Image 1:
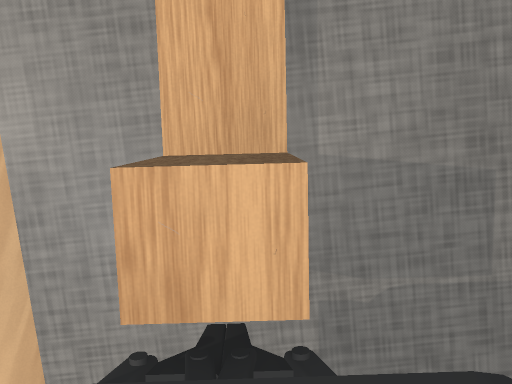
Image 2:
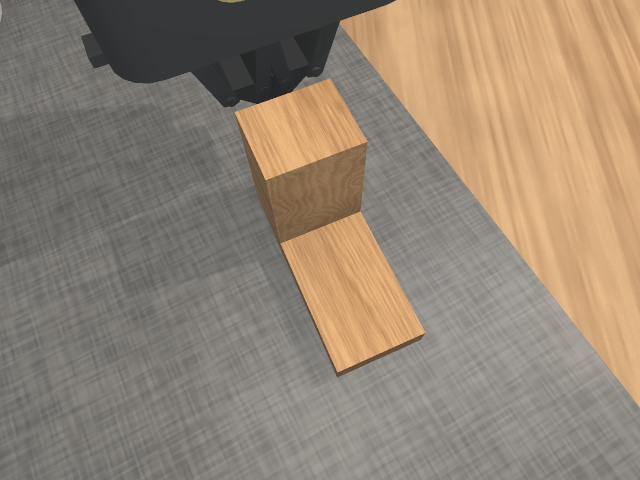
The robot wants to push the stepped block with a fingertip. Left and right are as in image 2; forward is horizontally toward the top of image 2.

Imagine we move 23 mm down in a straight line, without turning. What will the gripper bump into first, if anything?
Nothing
